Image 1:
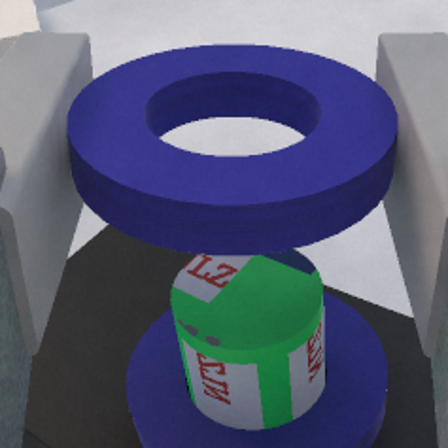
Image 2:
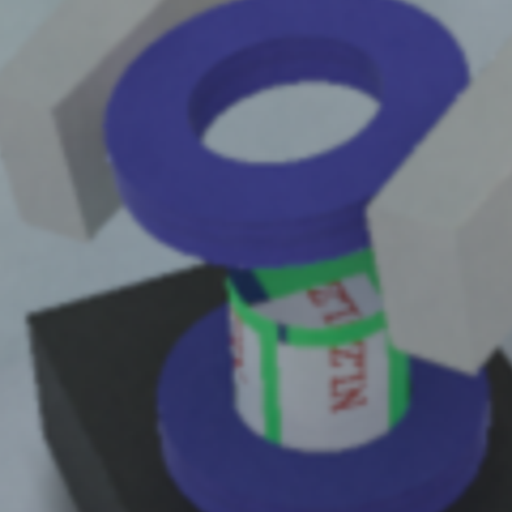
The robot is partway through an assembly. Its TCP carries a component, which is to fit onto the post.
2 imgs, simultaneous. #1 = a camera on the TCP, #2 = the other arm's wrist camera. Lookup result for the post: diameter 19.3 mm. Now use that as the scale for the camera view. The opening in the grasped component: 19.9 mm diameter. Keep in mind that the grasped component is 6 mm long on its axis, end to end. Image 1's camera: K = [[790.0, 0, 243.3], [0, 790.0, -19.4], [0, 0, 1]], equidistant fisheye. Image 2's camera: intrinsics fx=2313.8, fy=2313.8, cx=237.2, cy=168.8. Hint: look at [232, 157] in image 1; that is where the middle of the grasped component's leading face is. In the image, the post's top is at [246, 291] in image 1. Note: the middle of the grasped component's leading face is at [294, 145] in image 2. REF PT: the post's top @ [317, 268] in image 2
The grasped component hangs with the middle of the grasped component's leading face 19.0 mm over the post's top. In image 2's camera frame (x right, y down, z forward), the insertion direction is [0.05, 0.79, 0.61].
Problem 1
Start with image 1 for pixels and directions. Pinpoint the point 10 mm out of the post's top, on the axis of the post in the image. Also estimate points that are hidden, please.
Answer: [240, 235]
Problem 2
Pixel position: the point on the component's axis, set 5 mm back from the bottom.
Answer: [232, 120]
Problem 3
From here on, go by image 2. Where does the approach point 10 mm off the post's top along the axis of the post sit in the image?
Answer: [315, 195]
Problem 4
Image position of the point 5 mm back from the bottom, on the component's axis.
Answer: [287, 107]
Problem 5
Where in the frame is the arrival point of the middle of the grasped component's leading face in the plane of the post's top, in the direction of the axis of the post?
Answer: [301, 287]
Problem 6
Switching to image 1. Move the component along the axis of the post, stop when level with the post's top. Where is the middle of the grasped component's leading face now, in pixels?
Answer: [245, 271]
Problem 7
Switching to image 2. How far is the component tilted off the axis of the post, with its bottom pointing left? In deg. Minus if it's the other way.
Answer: -7
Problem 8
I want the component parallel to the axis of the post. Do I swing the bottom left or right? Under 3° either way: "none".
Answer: Left
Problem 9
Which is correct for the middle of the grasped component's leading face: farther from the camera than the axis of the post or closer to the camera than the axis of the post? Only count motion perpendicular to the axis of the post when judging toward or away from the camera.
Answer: Closer
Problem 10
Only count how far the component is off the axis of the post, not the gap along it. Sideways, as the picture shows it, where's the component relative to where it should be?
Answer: Too far left
